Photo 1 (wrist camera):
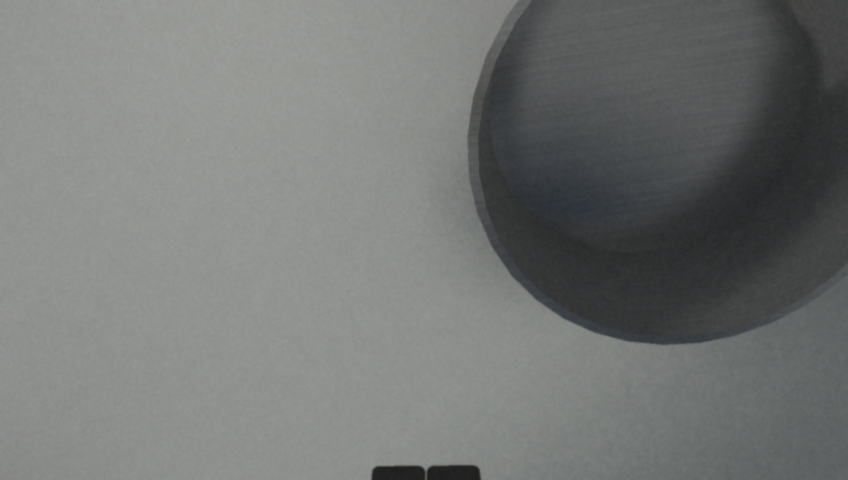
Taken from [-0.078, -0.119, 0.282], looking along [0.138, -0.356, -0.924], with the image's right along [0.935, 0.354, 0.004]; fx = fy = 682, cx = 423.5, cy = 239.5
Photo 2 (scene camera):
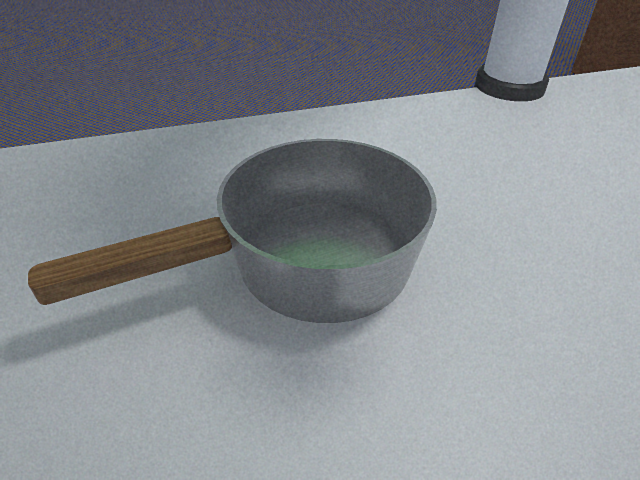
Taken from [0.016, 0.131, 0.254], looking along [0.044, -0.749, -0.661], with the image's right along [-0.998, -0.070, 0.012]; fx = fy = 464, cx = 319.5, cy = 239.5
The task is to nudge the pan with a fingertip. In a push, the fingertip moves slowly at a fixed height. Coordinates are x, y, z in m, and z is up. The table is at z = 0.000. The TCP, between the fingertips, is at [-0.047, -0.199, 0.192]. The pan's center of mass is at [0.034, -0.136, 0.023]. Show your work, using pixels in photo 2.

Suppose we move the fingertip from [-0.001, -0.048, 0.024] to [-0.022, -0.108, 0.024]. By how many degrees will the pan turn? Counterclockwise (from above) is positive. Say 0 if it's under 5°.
Center of mass: [317, 236]
Path: [364, 330] to [392, 264]
Looking along the push, its line passes 0.061 m right of the center of mass.
Pushing on the right turns it counterclockwise.
Answer: 26
